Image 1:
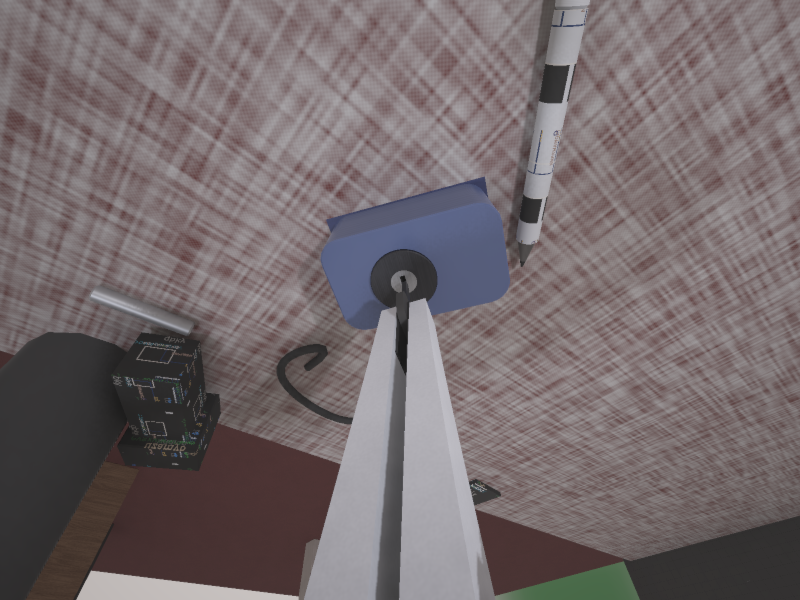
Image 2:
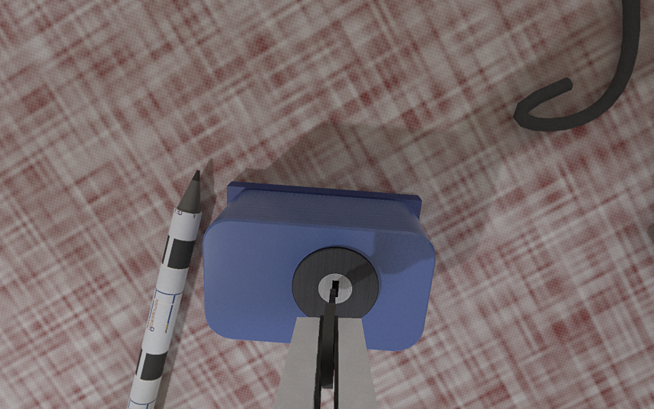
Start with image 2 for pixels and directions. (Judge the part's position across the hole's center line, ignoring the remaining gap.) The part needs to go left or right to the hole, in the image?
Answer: Right
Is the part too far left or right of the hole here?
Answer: left
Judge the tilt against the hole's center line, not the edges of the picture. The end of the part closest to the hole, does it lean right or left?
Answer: It leans right.
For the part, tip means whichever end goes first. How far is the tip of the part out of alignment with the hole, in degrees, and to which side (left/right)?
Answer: 1.6 degrees, right
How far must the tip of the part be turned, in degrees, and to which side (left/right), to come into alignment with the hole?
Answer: 1.6 degrees, left
